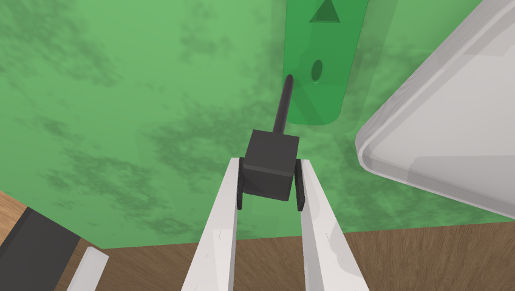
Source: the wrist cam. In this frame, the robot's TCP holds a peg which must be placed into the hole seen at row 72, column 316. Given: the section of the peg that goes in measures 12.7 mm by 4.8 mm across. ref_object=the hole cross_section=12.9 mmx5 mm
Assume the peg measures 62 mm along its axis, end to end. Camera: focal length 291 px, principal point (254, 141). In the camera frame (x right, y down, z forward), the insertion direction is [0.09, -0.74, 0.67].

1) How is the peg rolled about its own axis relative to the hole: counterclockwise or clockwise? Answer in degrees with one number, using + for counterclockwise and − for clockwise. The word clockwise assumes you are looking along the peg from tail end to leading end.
-3
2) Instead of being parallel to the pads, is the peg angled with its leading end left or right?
right
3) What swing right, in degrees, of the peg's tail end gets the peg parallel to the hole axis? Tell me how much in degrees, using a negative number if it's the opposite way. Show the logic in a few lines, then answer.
Leading end at (288, 84)
50 mm back along its center line: (271, 160)
If it were straight, that would be at (287, 163)
The difference has a component of 15.3 px left
At about 2.59 px/mm, that's 15.3 / 2.59 = 5.9 mm
Its tail end leans asin(5.9 / 50) = 7° that way, so its leading end points right
Final answer: 7
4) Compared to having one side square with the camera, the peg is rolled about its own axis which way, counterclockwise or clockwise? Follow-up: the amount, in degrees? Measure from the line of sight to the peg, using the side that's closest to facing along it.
counterclockwise, 4°
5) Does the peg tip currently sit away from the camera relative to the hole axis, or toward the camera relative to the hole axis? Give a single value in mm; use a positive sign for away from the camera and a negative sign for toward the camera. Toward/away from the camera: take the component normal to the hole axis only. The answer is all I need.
4.0
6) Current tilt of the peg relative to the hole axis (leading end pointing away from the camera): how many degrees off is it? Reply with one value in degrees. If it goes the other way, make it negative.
2
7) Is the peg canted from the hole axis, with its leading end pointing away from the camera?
yes
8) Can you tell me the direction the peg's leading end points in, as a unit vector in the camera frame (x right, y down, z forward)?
[0.21, -0.72, 0.66]
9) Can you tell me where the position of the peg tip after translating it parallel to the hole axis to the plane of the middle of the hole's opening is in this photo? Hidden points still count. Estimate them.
(288, 80)
